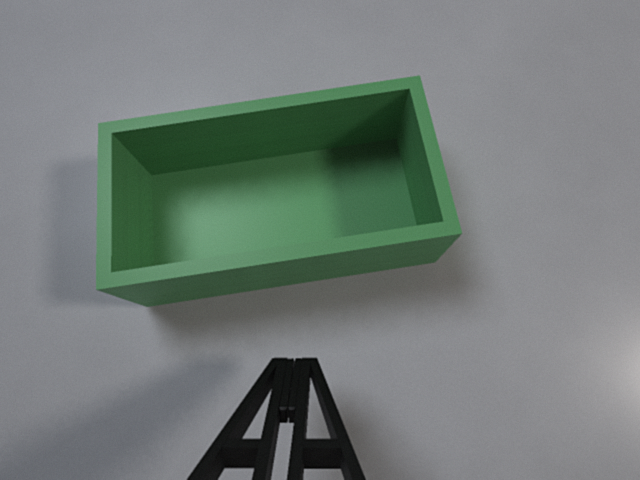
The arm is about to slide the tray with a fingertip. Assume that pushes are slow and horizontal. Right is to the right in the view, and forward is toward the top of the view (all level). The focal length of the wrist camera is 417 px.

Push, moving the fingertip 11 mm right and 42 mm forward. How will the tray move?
It slides, and turns counterclockwise by about 15° (seen from above).

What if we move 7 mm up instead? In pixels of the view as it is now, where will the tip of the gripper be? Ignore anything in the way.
(292, 364)

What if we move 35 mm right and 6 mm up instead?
(438, 364)

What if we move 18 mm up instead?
(287, 363)
